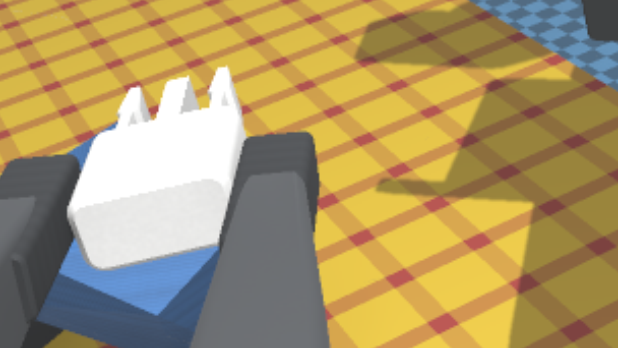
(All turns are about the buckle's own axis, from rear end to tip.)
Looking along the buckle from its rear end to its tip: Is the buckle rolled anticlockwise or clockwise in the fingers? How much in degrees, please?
anticlockwise, 7°

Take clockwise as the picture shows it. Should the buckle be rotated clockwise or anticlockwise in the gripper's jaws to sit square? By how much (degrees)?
clockwise, 7°

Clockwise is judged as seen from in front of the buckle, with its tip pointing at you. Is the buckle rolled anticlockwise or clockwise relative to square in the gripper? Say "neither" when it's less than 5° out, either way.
clockwise

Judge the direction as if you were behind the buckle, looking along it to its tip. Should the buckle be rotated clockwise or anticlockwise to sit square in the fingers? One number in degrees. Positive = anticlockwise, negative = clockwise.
-7
